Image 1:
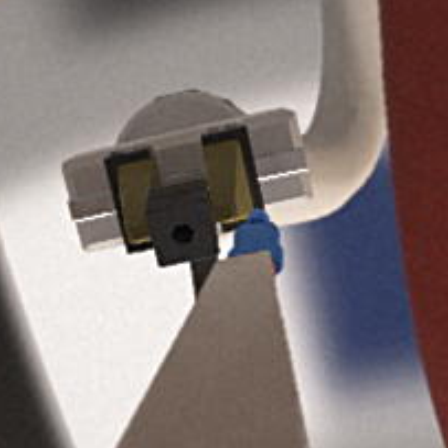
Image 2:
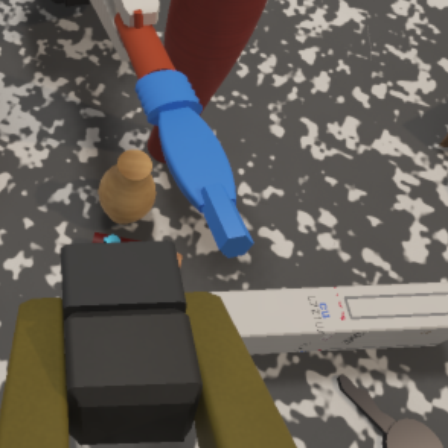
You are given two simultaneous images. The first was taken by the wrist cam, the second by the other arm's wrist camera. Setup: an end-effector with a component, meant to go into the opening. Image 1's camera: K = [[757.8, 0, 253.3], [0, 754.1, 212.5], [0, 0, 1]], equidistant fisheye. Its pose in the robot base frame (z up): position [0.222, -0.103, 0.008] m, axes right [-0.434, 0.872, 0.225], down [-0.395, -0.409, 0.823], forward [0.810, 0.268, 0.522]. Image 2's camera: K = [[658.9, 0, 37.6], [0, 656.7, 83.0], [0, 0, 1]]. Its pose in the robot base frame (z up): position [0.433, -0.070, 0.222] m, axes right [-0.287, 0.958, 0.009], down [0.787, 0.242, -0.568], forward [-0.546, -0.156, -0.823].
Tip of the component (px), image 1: (258, 218)
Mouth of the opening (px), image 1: (182, 234)
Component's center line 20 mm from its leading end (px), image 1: (256, 235)
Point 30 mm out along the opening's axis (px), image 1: (183, 275)
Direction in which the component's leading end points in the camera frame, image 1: [0.03, -0.20, 0.98]
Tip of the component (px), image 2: (236, 246)
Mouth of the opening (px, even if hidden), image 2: (115, 270)
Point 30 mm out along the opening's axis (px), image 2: (100, 137)
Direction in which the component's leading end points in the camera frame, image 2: [0.11, 0.56, -0.82]
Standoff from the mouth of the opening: 4.4 mm
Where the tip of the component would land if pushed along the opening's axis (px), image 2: (243, 269)
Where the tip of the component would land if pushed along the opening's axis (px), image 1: (257, 213)
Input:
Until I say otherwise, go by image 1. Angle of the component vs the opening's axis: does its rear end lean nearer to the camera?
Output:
Yes
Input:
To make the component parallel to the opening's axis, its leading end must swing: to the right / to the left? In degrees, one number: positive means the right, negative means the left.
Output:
-6.1
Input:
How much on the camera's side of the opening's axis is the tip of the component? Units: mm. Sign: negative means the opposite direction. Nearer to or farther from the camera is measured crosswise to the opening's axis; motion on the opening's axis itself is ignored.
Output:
2.3
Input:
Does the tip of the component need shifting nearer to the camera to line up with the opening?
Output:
No
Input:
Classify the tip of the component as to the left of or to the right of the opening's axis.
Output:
Right
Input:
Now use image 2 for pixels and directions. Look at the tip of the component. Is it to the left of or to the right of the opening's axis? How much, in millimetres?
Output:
20.3 mm right
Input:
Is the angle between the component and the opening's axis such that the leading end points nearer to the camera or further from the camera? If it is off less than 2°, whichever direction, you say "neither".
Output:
Nearer
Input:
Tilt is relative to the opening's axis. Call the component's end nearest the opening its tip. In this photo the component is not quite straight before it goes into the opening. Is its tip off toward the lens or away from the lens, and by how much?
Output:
Toward the lens, 6.0°
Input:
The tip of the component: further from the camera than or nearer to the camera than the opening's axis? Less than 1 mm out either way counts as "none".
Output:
Further
